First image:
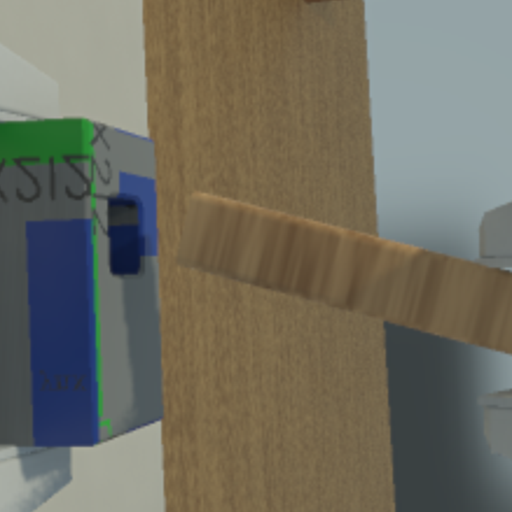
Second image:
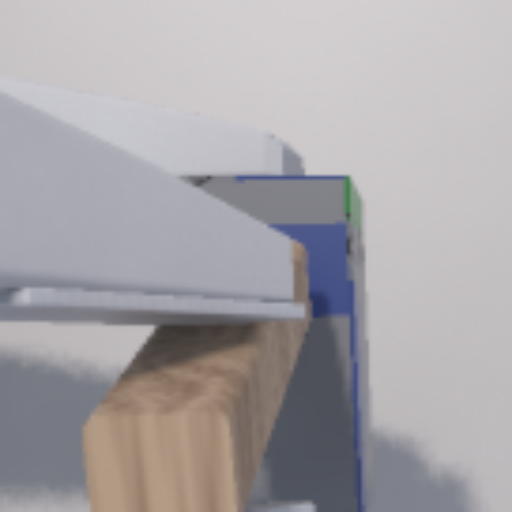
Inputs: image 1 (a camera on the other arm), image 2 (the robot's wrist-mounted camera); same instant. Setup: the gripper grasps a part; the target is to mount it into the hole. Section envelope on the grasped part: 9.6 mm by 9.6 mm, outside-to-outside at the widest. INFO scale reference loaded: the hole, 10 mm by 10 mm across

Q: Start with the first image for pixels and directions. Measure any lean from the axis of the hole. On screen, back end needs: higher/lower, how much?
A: Higher, 16°
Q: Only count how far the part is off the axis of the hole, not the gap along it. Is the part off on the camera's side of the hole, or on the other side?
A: the other side
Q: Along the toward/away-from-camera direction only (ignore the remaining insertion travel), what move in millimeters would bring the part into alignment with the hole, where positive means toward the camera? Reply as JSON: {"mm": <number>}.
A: {"mm": 2}
